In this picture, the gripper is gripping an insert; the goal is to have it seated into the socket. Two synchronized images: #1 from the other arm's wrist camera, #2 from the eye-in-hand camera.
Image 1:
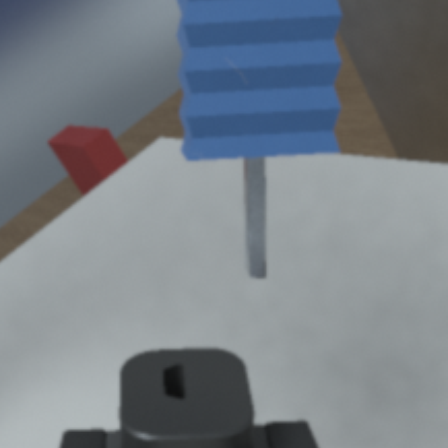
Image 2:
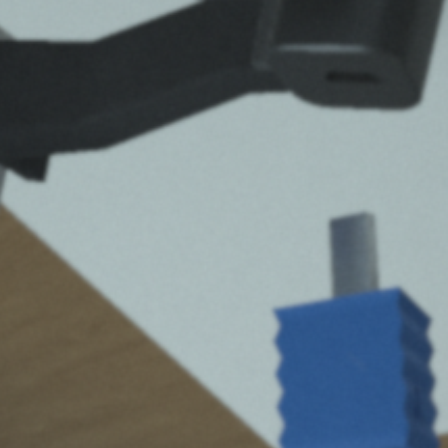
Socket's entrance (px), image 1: (174, 381)
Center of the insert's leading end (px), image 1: (255, 273)
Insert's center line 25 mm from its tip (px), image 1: (252, 43)
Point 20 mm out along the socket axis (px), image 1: (169, 234)
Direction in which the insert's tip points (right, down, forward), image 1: [0.05, 0.96, 0.28]
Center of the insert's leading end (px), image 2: (349, 217)
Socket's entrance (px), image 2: (351, 77)
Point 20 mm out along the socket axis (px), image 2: (316, 230)
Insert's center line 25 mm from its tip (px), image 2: (359, 397)
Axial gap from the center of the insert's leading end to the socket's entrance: 15 mm
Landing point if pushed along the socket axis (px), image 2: (373, 112)
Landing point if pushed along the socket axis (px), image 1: (252, 379)
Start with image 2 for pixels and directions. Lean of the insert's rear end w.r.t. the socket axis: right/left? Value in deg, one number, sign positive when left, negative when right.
-15.3
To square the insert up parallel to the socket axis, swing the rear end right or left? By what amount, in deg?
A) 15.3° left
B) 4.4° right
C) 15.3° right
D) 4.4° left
A
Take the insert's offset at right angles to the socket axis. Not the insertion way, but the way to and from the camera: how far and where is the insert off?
9 mm too far from the camera
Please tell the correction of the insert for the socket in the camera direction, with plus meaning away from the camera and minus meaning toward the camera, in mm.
-9 mm
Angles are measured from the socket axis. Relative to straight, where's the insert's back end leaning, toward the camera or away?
It's leaning toward the camera.
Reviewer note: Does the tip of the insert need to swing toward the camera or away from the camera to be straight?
The tip needs to swing 7.4° toward the camera.
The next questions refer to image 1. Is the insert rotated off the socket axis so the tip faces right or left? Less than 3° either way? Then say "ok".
ok
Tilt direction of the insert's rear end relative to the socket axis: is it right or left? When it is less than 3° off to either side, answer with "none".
none
